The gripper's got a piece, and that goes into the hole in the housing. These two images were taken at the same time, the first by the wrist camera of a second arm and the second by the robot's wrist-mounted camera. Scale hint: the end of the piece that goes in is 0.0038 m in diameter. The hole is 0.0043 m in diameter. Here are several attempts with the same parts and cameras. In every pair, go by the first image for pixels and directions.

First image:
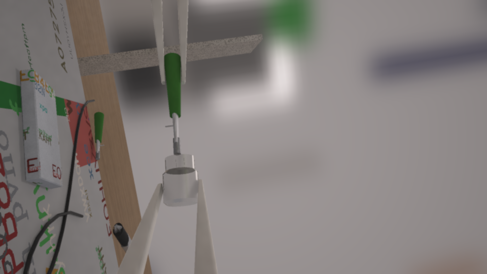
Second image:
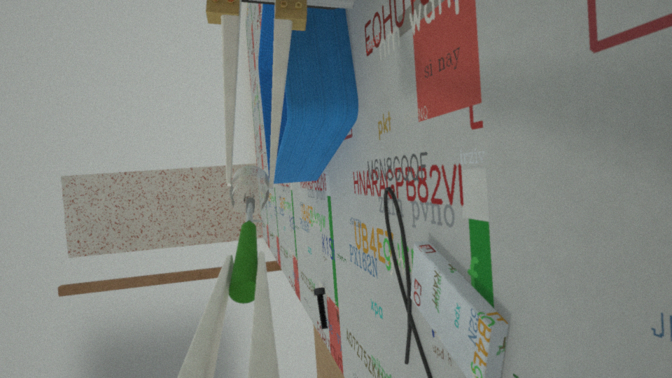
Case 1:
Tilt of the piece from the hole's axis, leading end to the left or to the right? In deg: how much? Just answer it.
0°
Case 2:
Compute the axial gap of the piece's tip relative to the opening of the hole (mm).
2.1 mm

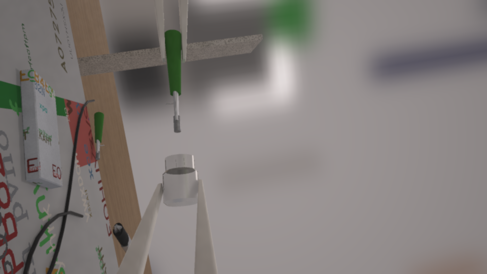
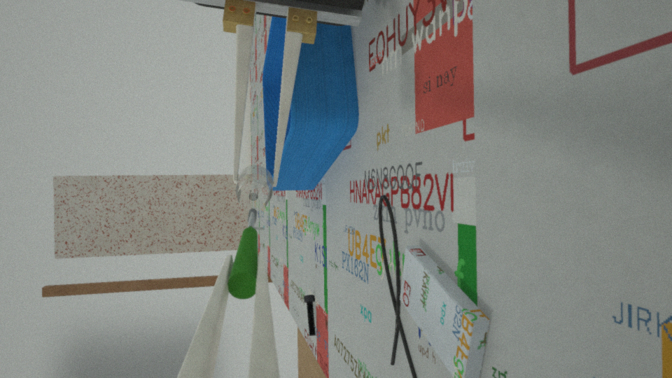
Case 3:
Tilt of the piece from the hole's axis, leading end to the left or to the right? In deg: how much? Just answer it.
0°
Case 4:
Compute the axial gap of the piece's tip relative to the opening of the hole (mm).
15.4 mm

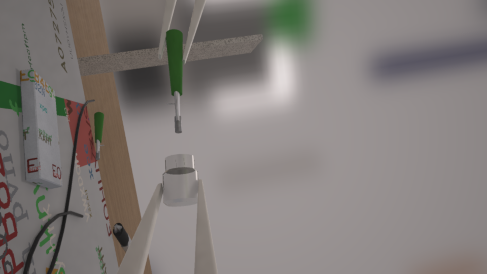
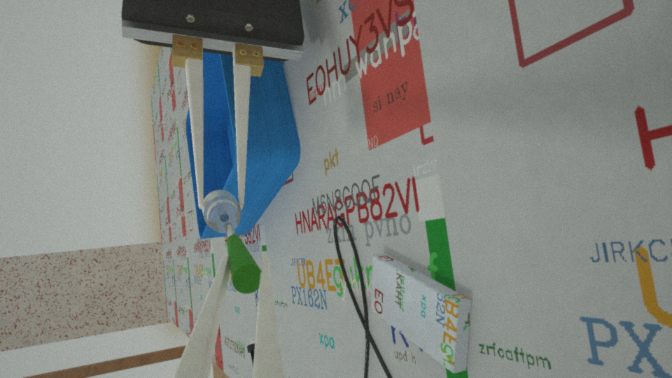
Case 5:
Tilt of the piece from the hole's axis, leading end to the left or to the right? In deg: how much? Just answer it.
0°
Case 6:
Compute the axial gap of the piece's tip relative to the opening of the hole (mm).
14.5 mm

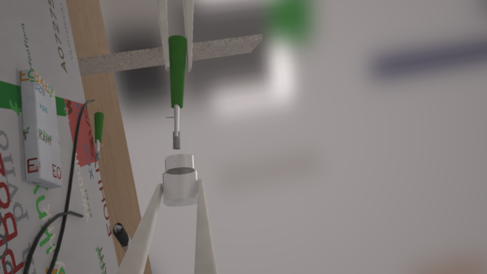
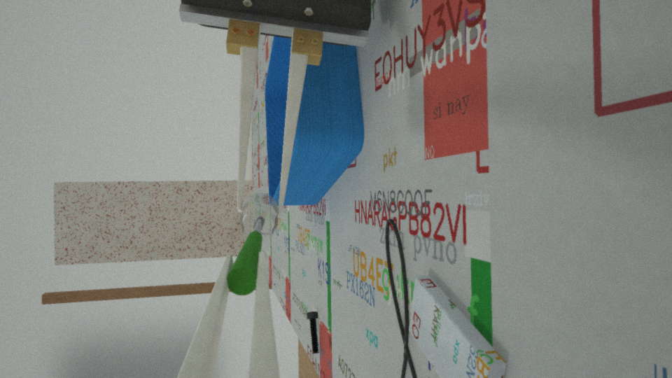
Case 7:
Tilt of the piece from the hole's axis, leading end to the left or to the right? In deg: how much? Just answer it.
left, 3°
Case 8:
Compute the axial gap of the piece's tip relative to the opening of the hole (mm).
3.6 mm

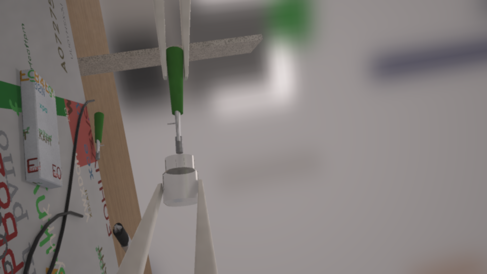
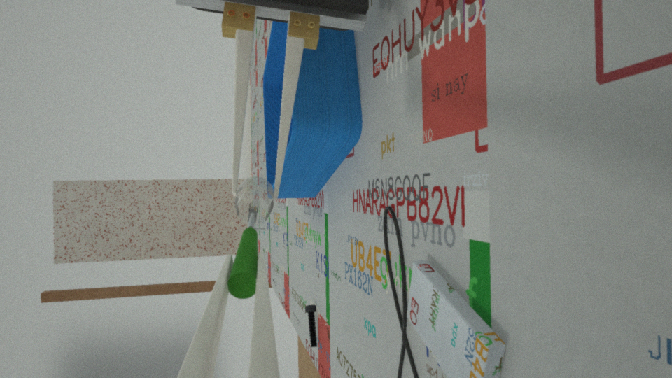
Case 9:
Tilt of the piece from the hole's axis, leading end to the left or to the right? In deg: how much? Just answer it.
0°
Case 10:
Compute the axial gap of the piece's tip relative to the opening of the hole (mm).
2.9 mm
